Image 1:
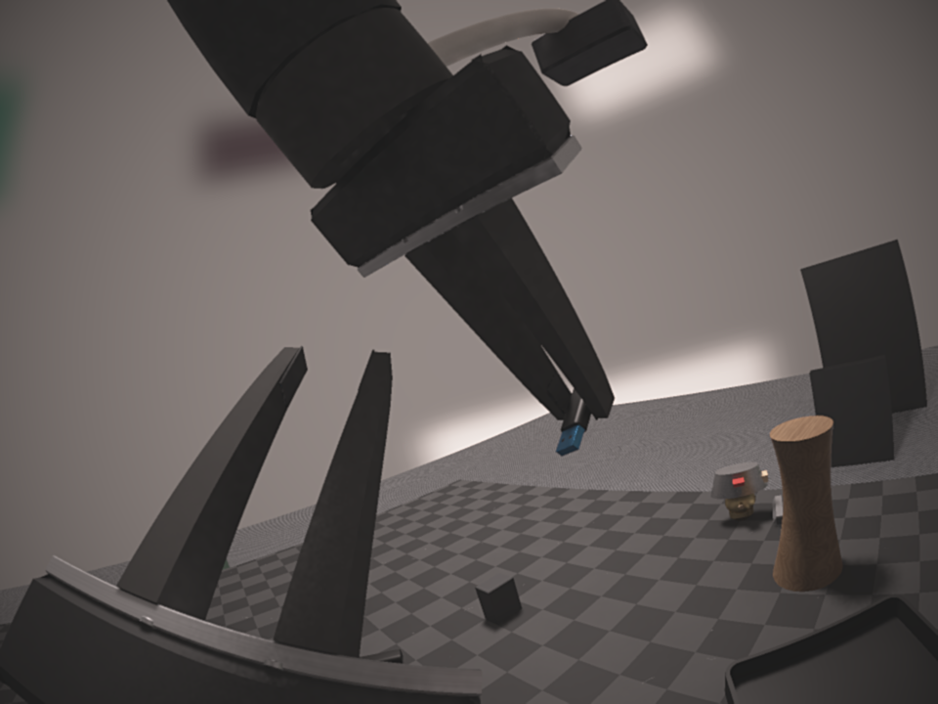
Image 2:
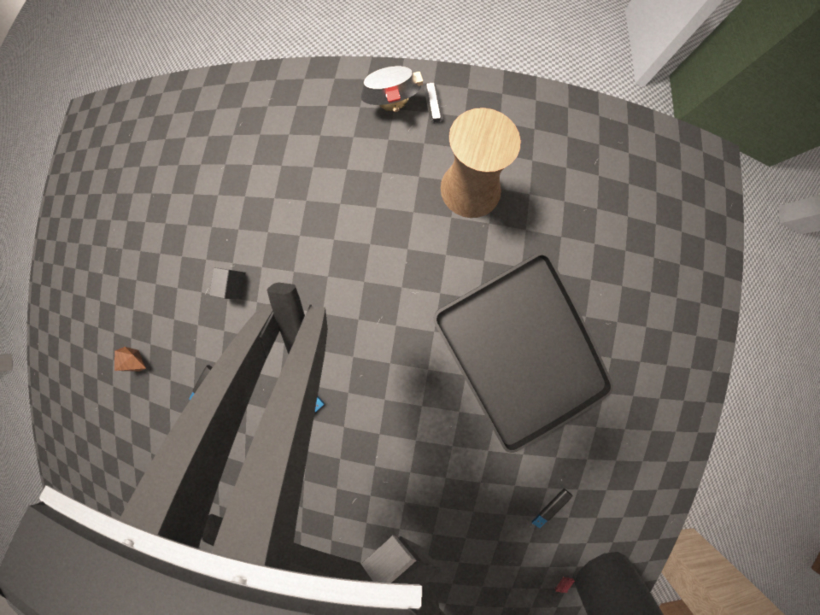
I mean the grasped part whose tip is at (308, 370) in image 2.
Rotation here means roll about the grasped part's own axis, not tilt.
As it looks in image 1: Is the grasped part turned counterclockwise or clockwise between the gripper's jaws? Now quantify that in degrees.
Counterclockwise, 18 deg
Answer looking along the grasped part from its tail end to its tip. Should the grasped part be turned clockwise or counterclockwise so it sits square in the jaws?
Counterclockwise
